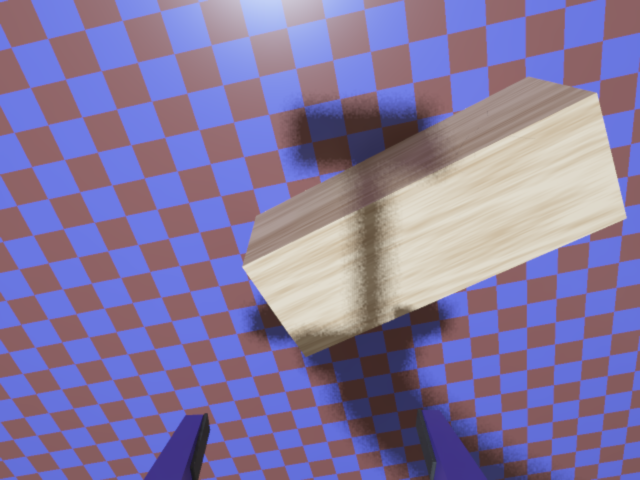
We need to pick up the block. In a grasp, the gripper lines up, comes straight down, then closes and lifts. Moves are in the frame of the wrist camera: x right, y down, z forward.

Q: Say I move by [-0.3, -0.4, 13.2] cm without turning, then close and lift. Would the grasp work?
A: No.

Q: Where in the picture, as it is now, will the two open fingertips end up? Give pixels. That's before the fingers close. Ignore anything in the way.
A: [259, 322] and [362, 320]

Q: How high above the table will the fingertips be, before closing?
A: 4.0 cm
